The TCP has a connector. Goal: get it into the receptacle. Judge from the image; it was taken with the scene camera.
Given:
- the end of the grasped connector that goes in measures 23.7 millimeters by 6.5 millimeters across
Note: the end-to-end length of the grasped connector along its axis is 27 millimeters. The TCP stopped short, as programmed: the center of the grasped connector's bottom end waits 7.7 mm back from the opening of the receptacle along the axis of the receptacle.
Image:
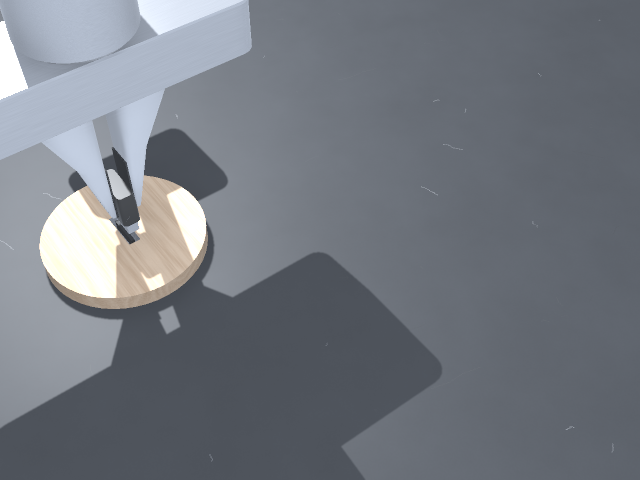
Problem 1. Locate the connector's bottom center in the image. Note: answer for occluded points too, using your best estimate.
[124, 219]
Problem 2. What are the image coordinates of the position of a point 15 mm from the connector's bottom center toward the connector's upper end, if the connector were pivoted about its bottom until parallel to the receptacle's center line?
[119, 200]
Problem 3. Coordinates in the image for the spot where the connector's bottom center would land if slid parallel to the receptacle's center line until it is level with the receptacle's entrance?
[126, 228]
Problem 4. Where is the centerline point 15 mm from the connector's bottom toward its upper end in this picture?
[119, 200]
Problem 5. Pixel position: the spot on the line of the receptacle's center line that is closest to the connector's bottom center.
[122, 219]
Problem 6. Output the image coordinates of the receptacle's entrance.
[124, 229]
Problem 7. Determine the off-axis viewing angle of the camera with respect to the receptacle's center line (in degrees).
43.7
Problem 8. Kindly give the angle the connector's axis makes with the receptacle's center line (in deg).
0.0
